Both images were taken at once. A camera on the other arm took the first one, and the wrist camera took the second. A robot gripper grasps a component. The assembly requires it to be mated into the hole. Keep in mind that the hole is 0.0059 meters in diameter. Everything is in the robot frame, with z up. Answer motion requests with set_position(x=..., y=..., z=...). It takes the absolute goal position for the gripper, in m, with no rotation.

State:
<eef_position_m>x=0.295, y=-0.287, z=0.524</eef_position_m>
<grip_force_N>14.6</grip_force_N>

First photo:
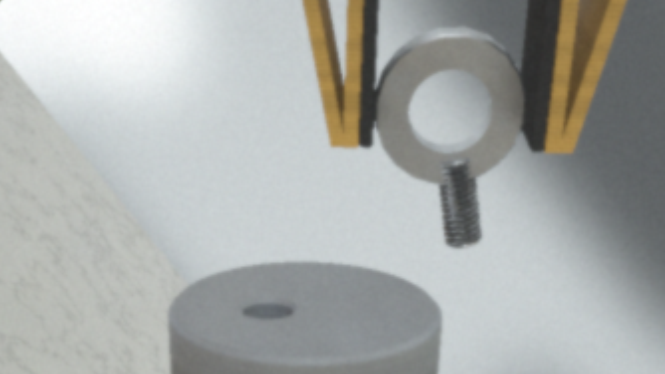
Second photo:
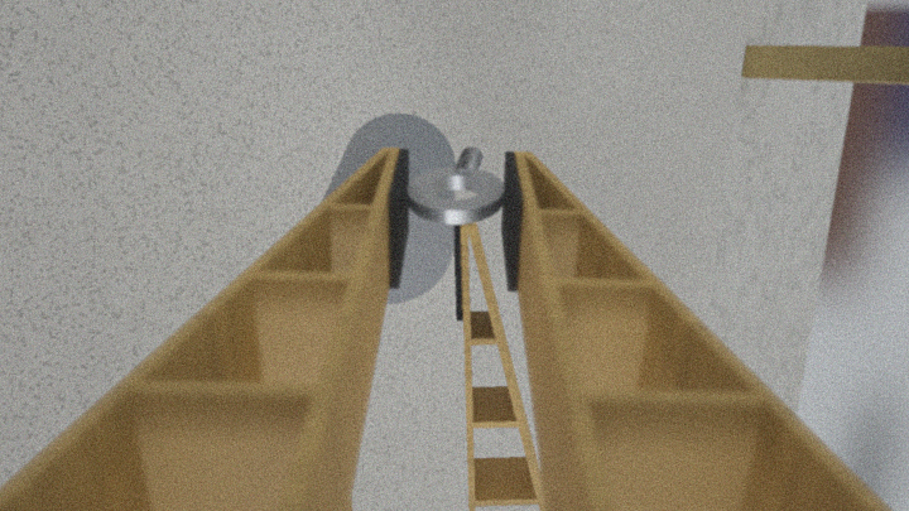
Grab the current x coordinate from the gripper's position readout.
0.295
